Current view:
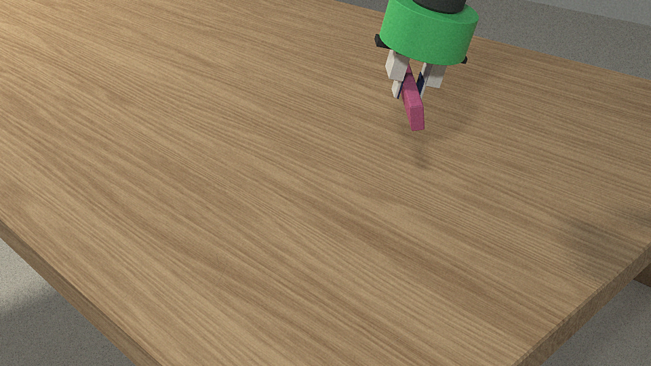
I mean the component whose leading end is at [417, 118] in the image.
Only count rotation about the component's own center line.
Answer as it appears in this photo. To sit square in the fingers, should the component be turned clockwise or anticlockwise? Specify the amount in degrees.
Clockwise, 20°
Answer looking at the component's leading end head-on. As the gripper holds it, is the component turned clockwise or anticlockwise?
Anticlockwise
